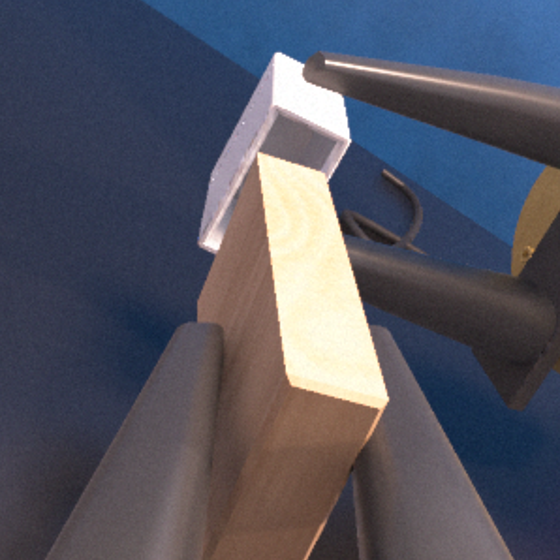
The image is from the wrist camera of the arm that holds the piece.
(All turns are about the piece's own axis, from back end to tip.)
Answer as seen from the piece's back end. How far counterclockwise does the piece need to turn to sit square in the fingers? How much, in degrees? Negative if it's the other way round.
20
